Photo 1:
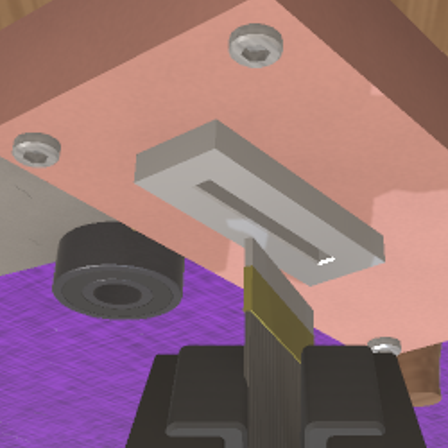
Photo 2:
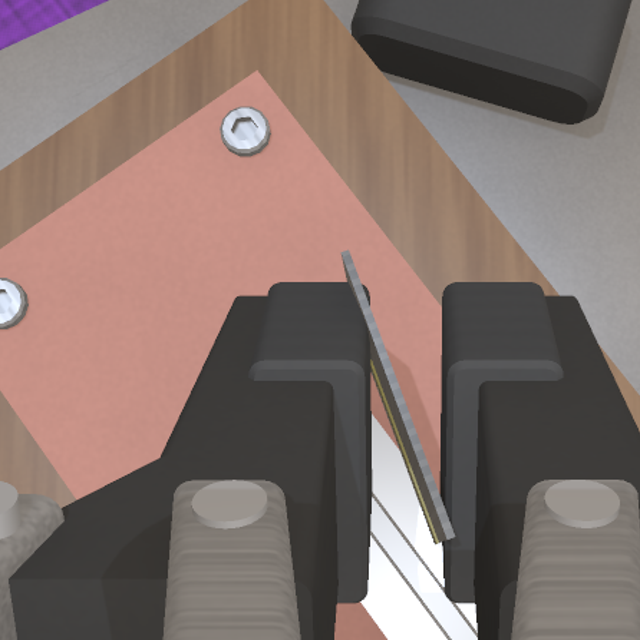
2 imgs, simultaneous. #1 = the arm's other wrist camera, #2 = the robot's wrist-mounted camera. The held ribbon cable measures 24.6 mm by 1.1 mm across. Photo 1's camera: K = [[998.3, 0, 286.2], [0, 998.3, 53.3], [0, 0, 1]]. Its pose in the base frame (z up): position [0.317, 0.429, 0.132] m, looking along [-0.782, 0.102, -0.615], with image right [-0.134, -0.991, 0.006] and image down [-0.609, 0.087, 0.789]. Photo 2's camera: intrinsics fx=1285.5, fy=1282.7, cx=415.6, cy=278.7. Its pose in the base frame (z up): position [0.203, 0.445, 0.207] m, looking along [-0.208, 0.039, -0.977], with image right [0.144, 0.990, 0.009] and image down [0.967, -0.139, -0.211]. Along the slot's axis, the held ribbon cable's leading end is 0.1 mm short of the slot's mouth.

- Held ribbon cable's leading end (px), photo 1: (281,276)
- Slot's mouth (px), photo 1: (267,225)
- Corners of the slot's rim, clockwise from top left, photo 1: (195,187), (209,181), (332,259), (318,263)
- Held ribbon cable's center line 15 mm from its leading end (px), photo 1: (281,383)
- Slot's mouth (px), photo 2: (415,572)
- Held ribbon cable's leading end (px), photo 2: (398,431)
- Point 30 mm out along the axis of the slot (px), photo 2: (418,577)
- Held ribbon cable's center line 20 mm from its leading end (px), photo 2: (397,410)
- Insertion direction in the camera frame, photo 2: [-0.01, 0.21, 0.98]
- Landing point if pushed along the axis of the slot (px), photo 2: (398,431)
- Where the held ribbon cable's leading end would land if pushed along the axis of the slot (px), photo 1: (281,275)

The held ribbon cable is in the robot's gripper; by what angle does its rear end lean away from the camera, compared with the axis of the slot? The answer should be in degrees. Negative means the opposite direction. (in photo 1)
0

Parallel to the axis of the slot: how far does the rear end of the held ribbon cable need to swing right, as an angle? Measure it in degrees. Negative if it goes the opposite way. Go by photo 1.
0

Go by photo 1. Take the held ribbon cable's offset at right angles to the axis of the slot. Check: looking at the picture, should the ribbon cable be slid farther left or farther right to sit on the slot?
Farther left

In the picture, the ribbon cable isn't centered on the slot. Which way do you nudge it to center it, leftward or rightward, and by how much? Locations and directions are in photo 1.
Leftward, 1.8 mm

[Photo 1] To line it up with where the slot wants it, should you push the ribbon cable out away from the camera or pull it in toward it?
Pull in

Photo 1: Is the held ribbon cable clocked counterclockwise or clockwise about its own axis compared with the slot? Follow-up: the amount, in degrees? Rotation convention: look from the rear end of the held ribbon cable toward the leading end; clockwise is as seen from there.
17° clockwise

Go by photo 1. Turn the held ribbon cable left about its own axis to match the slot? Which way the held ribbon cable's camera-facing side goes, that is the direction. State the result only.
Yes

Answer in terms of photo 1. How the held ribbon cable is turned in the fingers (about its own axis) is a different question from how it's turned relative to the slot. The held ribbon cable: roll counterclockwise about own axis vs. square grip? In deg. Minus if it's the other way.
20
